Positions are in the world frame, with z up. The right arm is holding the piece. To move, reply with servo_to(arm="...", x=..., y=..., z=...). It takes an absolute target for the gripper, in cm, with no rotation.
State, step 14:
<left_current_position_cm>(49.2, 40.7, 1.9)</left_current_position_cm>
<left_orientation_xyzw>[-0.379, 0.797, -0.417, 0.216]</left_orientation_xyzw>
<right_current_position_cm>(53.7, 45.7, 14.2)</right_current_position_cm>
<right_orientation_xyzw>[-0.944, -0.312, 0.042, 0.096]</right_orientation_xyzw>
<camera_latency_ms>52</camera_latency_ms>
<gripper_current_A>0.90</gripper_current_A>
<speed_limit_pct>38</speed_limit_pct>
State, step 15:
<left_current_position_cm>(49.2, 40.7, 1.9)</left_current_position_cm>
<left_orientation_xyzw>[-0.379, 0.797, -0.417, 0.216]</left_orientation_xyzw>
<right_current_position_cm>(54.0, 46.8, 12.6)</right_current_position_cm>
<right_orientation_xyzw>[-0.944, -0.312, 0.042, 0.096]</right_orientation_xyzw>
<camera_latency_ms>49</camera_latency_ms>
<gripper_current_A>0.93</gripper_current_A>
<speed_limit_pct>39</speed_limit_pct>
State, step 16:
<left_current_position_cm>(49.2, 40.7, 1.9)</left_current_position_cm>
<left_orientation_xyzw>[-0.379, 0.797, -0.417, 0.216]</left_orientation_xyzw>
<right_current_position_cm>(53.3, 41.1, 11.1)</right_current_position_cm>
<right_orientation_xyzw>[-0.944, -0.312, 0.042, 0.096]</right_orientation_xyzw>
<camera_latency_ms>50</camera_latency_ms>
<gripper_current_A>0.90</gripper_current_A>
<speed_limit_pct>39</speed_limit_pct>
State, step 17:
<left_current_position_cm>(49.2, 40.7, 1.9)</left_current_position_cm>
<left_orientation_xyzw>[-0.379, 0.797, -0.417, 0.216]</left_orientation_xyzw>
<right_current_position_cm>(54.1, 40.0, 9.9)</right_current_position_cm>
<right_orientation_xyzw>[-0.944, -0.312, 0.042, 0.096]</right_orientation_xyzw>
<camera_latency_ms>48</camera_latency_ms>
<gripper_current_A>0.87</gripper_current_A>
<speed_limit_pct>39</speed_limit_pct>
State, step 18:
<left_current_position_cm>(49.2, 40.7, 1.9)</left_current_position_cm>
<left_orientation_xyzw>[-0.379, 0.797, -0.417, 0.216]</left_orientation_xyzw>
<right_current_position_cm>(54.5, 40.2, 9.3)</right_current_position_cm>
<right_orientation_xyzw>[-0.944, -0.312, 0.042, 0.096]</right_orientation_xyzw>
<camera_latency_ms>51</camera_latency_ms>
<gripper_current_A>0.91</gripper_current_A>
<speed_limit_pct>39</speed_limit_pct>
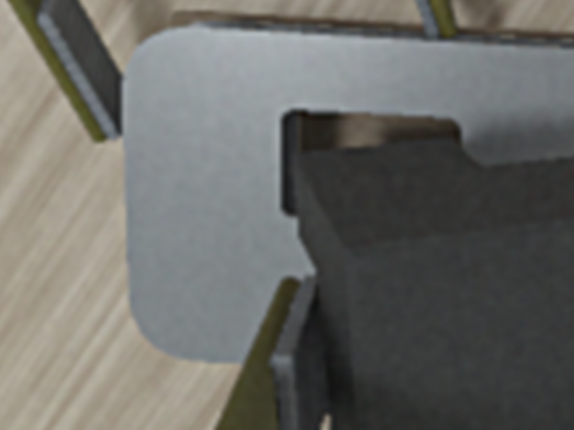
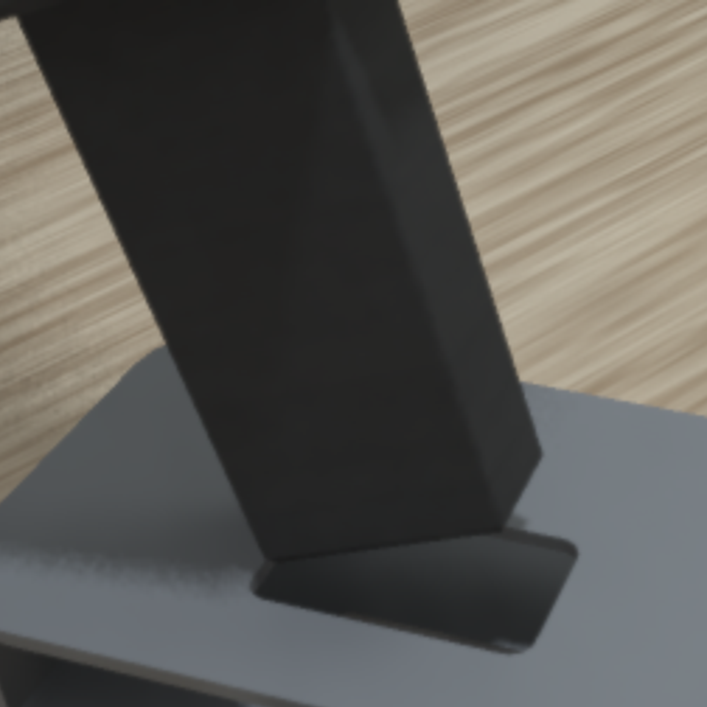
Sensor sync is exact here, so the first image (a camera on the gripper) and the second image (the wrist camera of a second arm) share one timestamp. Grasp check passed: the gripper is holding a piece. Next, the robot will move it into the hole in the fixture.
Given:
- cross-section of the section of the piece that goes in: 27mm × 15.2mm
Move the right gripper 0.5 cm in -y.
servo_to(arm="right", x=54.5, y=39.7, z=9.3)
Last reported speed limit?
39%
